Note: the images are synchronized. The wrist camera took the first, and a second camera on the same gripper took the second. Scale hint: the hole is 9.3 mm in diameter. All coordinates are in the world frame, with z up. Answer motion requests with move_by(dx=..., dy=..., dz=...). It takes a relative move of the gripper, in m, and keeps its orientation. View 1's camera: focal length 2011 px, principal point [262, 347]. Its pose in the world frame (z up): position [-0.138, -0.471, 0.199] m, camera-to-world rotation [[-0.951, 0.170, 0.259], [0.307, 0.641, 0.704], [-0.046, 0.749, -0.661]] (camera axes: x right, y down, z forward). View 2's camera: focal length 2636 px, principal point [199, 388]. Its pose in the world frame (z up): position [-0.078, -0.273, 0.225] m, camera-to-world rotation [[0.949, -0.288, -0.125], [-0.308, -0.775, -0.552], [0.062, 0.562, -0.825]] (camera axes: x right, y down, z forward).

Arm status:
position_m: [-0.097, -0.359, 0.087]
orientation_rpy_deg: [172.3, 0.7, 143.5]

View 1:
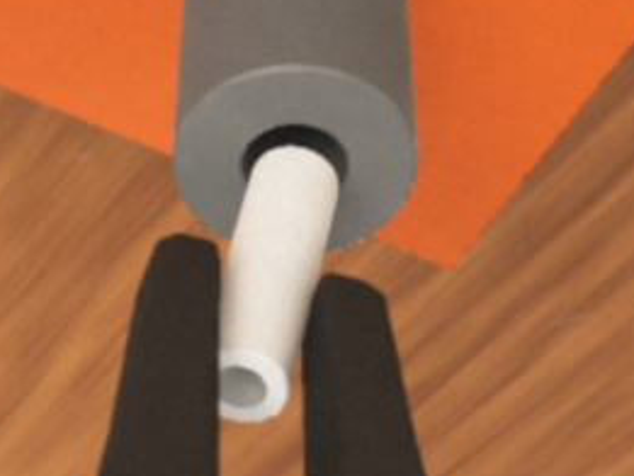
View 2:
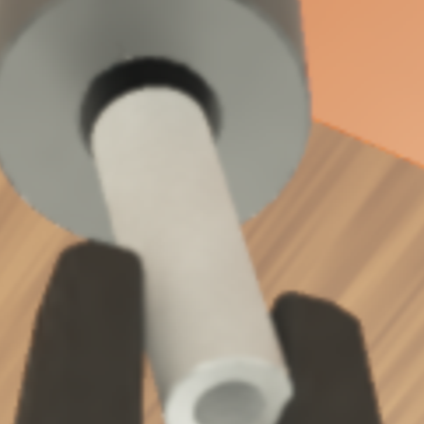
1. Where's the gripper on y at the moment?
-0.359 m
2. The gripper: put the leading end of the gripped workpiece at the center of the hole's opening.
move_by(dx=0.000, dy=0.000, dz=-0.002)
